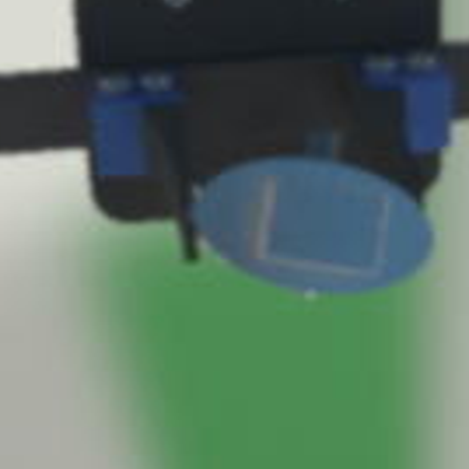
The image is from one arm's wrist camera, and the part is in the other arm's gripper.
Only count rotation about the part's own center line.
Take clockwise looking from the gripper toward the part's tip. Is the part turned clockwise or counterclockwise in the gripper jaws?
Counterclockwise
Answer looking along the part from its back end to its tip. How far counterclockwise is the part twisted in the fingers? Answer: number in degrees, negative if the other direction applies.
14
